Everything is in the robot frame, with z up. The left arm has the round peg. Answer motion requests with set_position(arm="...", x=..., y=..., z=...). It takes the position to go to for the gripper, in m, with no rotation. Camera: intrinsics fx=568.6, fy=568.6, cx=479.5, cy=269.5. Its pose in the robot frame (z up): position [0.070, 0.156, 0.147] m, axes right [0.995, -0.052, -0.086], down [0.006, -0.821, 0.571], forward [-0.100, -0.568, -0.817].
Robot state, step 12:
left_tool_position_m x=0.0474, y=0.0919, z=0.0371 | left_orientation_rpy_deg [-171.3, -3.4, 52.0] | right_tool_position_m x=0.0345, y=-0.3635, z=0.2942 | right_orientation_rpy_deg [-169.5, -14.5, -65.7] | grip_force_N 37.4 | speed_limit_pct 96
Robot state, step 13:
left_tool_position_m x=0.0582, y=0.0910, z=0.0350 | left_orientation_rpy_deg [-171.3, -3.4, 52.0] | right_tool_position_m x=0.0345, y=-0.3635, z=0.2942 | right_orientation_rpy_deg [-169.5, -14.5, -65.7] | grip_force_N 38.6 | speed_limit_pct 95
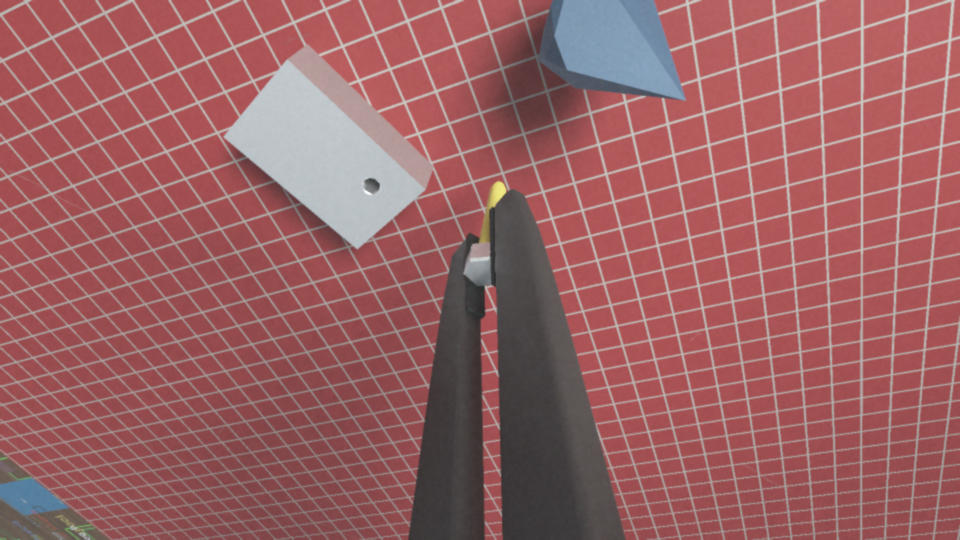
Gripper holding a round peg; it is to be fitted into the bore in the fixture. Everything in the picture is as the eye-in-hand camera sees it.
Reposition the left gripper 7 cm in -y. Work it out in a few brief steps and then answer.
Now at x=0.0582, y=0.0910, z=0.0350
Move by x=0.0000, y=-0.0700, z=0.0000
x: 0.0582 + 0.0000 = 0.0582
y: 0.0910 - 0.0700 = 0.0210
z: 0.0350 + 0.0000 = 0.0350
So: set_position(arm="left", x=0.0582, y=0.0210, z=0.0350)
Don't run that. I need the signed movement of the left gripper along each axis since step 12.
x=0.0108, y=-0.0009, z=-0.0021
